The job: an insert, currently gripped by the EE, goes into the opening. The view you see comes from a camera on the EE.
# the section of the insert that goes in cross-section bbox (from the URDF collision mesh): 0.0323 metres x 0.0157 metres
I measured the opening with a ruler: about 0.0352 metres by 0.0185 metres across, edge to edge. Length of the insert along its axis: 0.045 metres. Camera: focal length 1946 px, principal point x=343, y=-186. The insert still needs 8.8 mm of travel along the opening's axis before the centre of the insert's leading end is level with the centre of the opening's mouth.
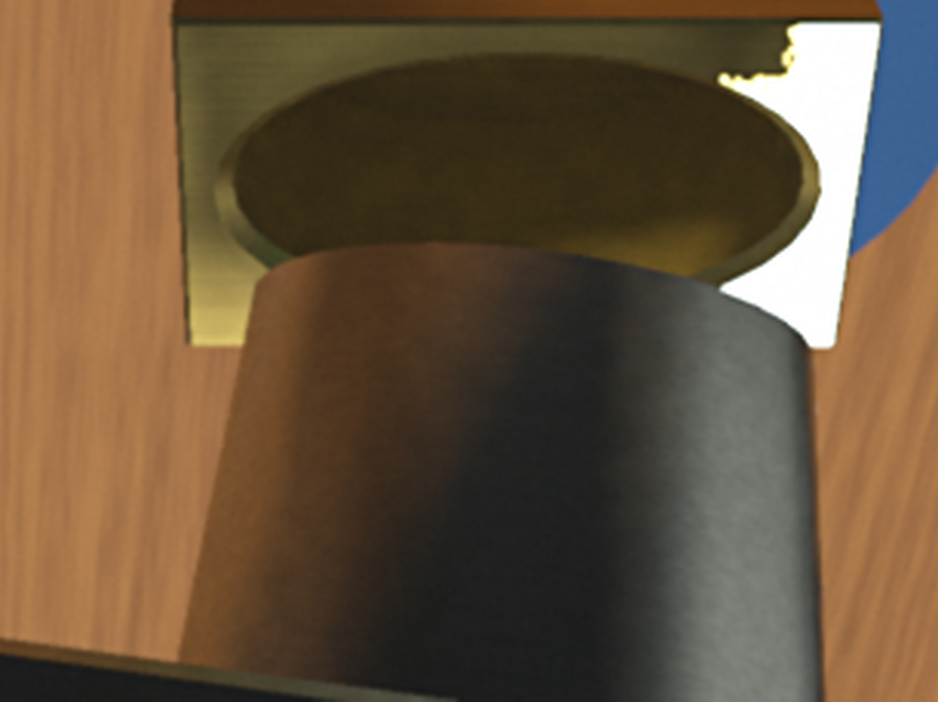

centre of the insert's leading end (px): x=528, y=328
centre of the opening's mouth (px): x=519, y=192
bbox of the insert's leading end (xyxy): [257, 243, 812, 406]
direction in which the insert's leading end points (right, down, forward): [0.15, -0.68, 0.72]
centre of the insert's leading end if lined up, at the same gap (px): x=531, y=289
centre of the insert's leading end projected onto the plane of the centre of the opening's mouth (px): x=516, y=229

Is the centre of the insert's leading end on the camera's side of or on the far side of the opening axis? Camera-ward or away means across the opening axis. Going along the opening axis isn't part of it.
far side

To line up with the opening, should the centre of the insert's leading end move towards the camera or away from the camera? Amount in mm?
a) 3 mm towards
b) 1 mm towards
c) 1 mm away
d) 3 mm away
a

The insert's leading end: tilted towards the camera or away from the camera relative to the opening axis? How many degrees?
15 degrees towards

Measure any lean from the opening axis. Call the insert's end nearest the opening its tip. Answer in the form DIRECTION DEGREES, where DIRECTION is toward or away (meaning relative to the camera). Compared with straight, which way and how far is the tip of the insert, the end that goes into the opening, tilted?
toward 15

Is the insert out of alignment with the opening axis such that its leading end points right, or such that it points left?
right

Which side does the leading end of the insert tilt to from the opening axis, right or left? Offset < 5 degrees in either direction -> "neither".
right

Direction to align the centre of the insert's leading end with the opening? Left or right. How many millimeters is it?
0 mm
